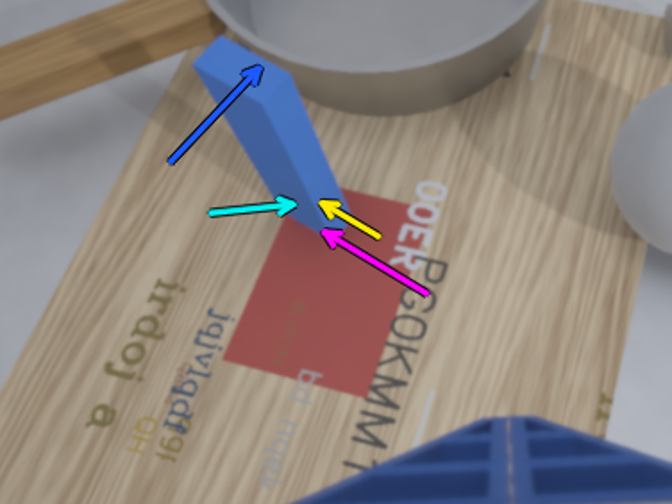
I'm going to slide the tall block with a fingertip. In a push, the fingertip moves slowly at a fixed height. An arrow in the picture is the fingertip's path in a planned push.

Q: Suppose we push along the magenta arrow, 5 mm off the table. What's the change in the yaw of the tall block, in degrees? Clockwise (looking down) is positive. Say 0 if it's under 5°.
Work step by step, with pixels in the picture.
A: The push goes from [426, 293] to [324, 232].
In the picture, it goes mostly left.
The center of mass is at [284, 153]. Projected to the push's height, it's at [313, 208].
The push's line passes below the center of mass.
Pushing left, below the center of mass, turns it clockwise.
Answer: 18
